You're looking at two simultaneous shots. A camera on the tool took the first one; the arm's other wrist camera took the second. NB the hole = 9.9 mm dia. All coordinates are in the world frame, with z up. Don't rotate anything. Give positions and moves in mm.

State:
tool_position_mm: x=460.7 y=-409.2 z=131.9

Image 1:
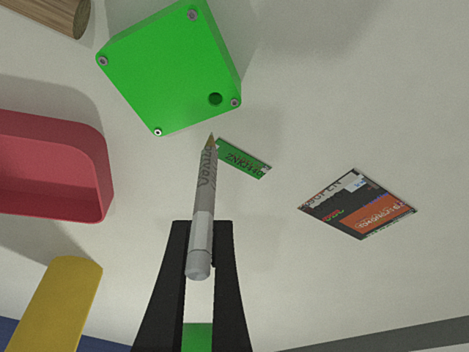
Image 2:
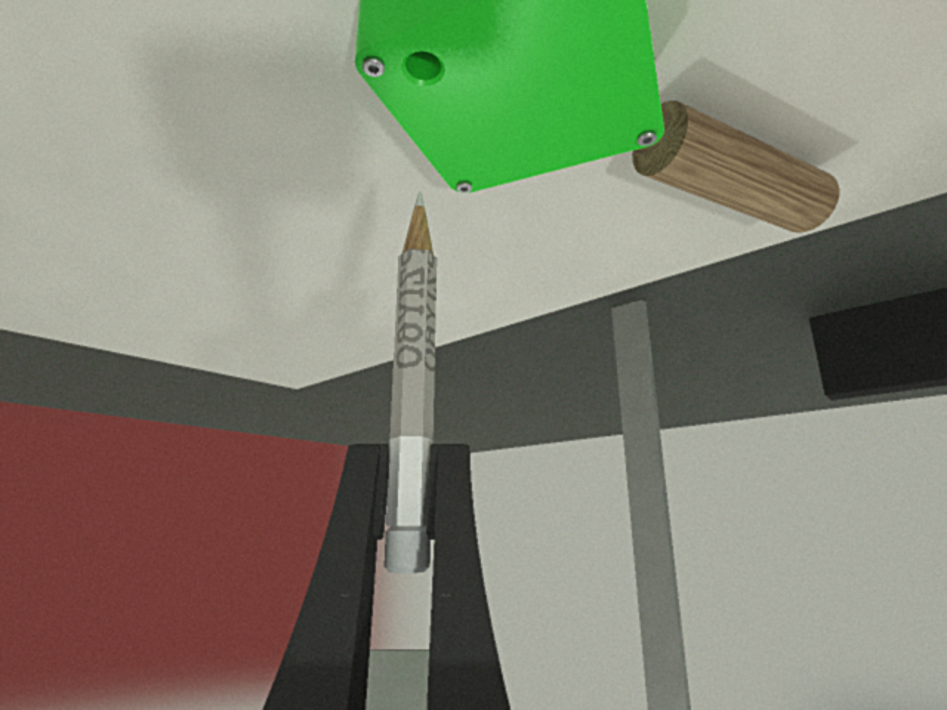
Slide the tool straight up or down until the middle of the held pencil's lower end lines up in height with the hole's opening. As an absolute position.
x=460.7 y=-409.2 z=92.6
